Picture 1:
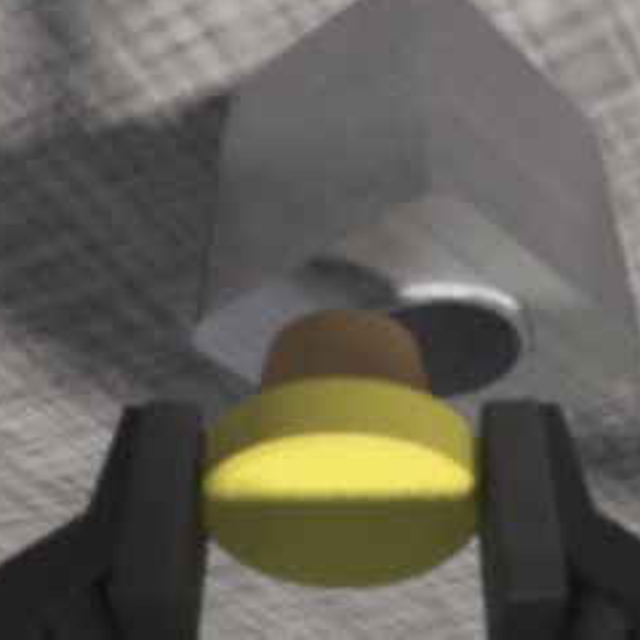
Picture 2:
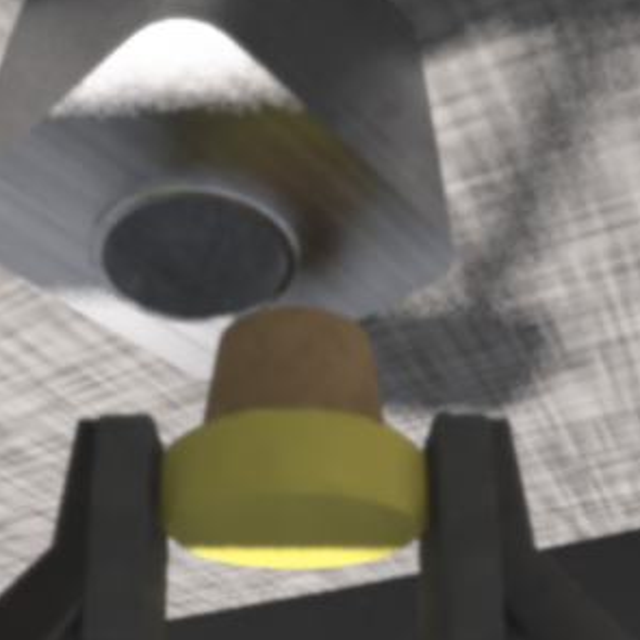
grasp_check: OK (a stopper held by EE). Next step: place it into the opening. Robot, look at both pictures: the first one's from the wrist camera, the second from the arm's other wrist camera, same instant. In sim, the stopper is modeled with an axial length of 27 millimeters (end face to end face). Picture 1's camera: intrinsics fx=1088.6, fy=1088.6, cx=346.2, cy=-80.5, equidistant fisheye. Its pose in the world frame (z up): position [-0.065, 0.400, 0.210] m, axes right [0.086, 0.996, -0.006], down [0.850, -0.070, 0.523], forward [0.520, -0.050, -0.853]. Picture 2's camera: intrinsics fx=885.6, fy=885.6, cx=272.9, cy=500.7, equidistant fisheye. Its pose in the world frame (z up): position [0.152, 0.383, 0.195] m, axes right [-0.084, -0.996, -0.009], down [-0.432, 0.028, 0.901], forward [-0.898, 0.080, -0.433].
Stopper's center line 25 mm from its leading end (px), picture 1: (341, 514)
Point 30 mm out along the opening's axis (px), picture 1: (448, 538)
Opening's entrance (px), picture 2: (193, 263)
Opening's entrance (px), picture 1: (437, 353)
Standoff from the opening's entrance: 7.3 mm
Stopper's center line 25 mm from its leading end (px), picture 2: (293, 522)
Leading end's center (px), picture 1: (343, 360)
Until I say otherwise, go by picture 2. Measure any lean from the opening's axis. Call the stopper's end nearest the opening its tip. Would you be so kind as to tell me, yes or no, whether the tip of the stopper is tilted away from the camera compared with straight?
No
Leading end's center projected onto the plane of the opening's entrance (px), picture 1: (343, 318)
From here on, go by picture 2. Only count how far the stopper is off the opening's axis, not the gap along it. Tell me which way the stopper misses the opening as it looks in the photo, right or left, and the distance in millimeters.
Right, 13.7 millimeters
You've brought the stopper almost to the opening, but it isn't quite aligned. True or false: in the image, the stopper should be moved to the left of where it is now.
True
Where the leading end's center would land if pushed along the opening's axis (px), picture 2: (293, 303)
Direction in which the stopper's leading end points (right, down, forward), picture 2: [0.01, -0.94, 0.33]
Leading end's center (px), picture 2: (293, 345)
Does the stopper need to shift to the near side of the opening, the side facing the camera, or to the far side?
near
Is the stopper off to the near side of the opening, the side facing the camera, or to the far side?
far
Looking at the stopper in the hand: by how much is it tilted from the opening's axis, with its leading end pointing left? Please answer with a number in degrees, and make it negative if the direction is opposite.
0
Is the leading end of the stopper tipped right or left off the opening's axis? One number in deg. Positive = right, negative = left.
0
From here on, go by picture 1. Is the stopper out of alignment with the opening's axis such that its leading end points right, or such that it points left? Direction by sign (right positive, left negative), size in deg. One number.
0
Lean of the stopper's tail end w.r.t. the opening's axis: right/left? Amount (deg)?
0°
